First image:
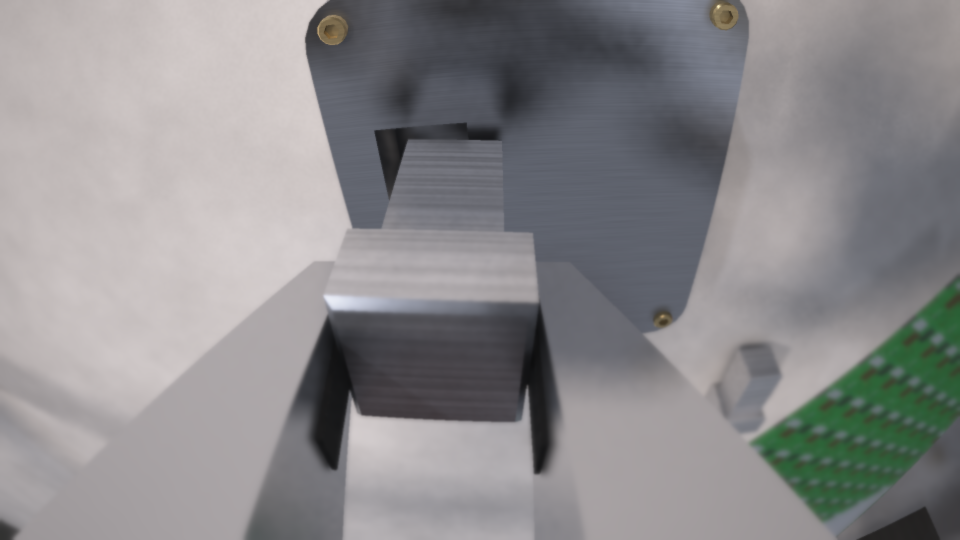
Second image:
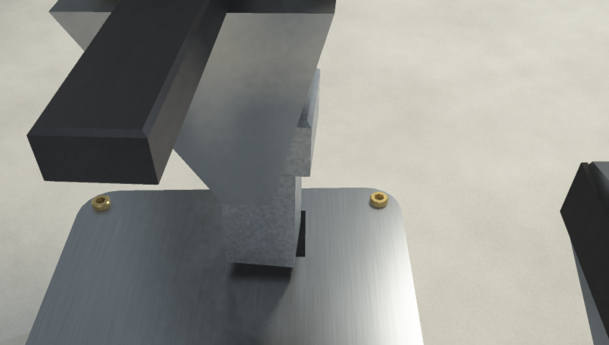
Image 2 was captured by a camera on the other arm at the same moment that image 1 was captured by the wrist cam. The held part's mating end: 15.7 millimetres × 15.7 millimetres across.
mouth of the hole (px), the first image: (425, 165)
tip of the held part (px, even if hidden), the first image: (455, 177)
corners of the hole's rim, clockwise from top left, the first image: (374, 130), (466, 122), (474, 198), (389, 204)
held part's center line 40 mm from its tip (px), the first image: (435, 356)
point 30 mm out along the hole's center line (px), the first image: (407, 285)
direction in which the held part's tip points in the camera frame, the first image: [0.02, -0.66, 0.75]
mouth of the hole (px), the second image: (272, 233)
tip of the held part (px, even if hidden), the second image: (264, 242)
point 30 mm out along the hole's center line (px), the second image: (266, 135)
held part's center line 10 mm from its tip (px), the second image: (264, 211)
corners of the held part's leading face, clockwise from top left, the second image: (239, 219), (297, 224), (291, 267), (229, 261)
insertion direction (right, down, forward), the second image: [0.02, 0.77, 0.64]
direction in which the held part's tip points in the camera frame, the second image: [-0.02, 0.78, 0.62]
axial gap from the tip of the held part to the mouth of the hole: 2.1 mm
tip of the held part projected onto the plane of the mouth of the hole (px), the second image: (265, 248)
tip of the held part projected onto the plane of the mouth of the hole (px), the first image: (456, 171)

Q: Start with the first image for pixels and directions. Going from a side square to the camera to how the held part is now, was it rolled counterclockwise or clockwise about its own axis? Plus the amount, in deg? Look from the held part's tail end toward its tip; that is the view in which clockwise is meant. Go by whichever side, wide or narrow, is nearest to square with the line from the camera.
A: counterclockwise, 7 degrees

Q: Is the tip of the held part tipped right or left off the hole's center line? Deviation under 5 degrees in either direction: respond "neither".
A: neither

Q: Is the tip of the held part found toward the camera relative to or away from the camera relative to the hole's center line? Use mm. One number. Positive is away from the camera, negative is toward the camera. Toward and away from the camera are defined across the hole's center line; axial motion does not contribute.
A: 0.5

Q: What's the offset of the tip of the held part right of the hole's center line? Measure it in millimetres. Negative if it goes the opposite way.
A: 5.5

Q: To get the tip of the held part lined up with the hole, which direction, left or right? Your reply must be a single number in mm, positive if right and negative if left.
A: -5.5

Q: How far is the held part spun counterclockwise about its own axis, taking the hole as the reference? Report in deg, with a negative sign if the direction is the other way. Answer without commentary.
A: -5

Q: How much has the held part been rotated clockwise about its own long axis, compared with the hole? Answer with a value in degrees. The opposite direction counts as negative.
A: 5

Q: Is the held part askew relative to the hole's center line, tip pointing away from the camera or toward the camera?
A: away
